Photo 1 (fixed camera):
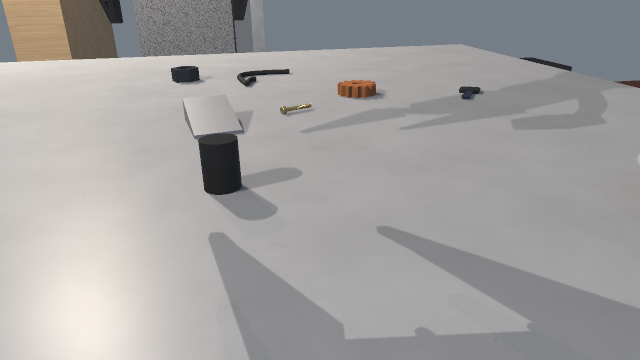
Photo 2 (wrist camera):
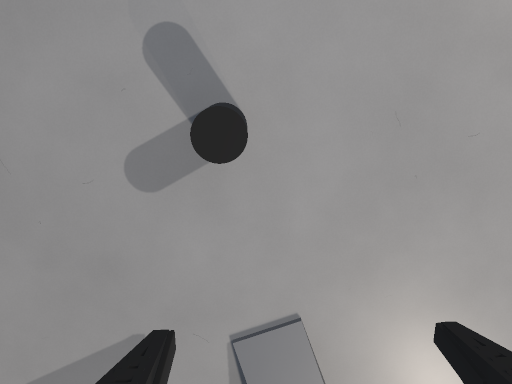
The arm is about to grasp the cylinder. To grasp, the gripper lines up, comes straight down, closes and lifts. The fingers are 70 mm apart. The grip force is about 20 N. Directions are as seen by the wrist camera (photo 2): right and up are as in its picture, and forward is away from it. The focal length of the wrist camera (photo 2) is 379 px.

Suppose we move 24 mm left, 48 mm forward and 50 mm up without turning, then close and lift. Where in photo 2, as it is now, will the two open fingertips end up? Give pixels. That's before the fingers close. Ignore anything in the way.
(141, 164) and (317, 161)

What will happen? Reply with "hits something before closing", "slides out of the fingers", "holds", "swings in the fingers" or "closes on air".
closes on air

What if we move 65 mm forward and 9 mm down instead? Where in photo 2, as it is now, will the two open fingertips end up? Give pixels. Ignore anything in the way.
(206, 301) and (365, 297)

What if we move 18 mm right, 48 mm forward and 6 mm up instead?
(246, 276) and (421, 271)

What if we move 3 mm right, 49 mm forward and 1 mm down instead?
(210, 292) and (384, 288)

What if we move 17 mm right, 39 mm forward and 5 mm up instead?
(243, 284) and (429, 279)

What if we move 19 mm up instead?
(175, 267) and (433, 261)
